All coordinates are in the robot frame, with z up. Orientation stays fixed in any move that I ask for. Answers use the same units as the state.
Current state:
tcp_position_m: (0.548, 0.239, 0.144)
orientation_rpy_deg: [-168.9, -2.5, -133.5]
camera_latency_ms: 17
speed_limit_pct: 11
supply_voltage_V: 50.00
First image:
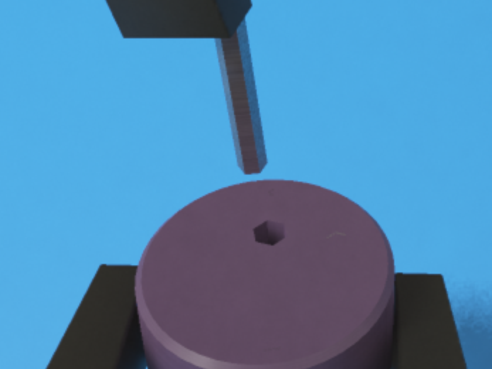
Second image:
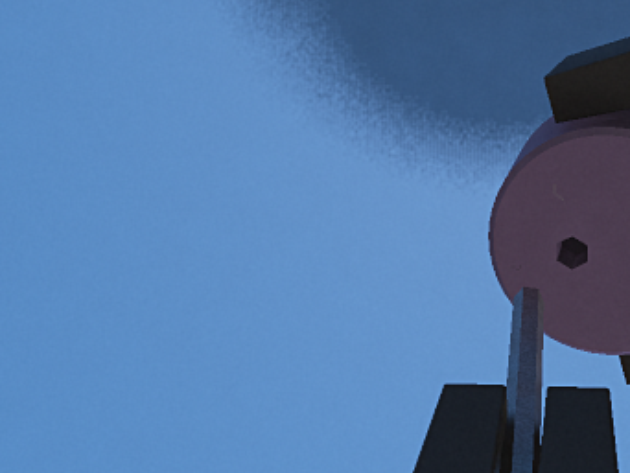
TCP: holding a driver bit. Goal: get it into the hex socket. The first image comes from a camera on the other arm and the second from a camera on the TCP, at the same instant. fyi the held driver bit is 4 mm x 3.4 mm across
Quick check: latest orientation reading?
[-168.9, -2.5, -133.5]
